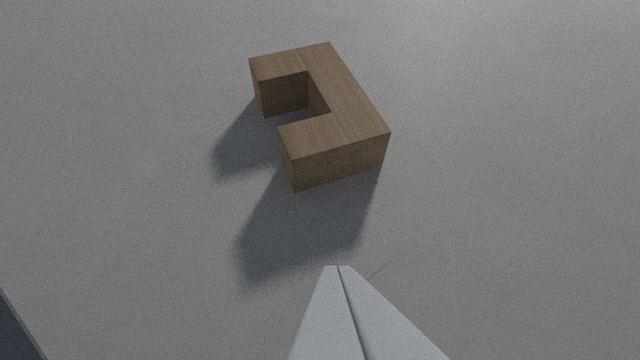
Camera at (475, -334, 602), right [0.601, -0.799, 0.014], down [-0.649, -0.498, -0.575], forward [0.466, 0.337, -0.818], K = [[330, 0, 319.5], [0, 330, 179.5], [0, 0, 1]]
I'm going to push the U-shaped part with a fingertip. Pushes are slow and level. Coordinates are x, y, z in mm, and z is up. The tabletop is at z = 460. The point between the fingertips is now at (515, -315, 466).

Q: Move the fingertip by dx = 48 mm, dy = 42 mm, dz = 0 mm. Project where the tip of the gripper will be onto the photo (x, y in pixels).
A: (324, 162)

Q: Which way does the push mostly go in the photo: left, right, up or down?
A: up

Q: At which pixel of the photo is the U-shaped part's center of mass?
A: (319, 109)

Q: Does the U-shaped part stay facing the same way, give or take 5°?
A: Yes
